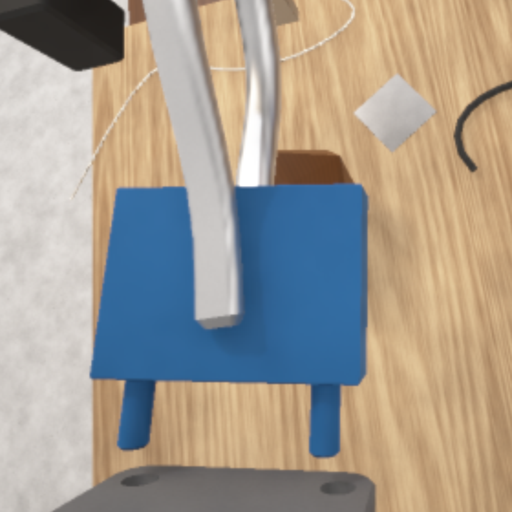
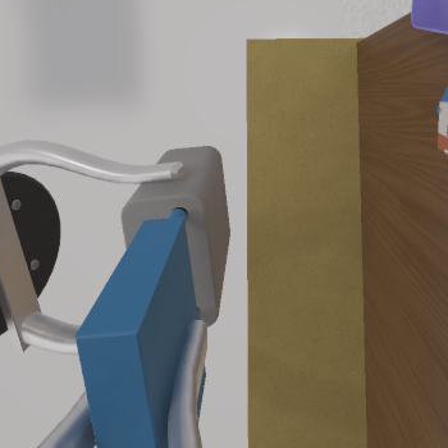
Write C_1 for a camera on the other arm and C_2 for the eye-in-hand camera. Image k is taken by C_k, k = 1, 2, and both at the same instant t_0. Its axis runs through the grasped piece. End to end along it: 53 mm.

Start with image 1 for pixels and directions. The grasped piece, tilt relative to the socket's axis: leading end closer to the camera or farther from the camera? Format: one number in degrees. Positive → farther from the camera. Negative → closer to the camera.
0

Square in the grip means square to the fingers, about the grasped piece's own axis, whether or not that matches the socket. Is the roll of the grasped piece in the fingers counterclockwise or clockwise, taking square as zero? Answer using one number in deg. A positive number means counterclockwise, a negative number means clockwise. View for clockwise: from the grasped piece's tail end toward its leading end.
5

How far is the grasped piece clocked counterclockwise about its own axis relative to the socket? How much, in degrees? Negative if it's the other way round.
0

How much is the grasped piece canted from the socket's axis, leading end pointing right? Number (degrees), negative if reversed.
0

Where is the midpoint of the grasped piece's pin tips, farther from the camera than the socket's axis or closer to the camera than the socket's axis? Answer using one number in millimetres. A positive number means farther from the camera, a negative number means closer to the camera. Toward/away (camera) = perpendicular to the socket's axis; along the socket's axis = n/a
2.2

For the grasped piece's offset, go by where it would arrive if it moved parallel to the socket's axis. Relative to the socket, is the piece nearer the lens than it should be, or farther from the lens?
Farther
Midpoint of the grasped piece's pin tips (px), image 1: (226, 450)
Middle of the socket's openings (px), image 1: (236, 483)
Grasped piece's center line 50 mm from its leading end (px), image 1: (244, 205)
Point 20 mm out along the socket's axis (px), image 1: (244, 373)
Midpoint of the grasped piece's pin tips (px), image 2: (185, 268)
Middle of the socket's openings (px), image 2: (186, 266)
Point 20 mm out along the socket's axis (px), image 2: (173, 310)
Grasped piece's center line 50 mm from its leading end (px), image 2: (134, 436)
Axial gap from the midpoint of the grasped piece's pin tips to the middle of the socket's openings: 5.4 mm
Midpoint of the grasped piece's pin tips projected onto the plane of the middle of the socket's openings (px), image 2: (189, 258)
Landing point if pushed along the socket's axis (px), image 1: (224, 480)
